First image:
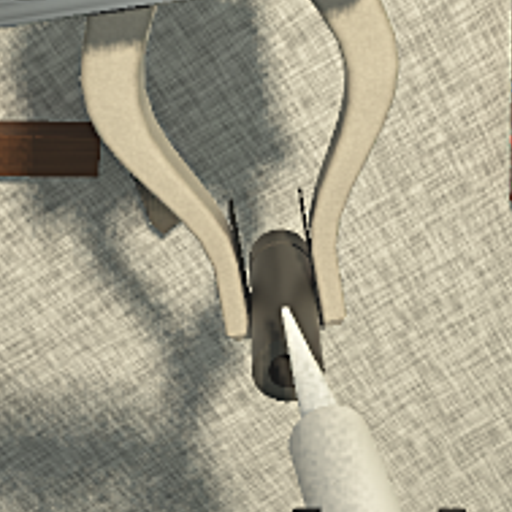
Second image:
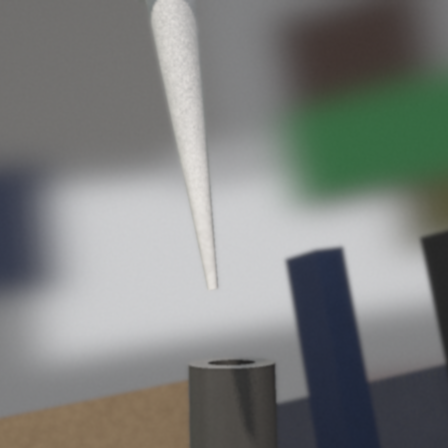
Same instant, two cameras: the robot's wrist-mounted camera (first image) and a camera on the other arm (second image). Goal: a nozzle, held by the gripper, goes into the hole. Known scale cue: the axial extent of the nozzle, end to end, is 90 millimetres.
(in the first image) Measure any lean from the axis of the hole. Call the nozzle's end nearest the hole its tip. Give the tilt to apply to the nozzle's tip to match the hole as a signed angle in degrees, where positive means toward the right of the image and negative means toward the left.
+7.1°
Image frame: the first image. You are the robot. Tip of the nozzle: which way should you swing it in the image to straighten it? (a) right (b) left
a
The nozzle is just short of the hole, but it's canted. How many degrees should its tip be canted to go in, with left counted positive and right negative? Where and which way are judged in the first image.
-7.1°
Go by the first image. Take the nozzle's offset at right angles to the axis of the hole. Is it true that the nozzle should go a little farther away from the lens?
Yes
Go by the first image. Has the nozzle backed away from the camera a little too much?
No
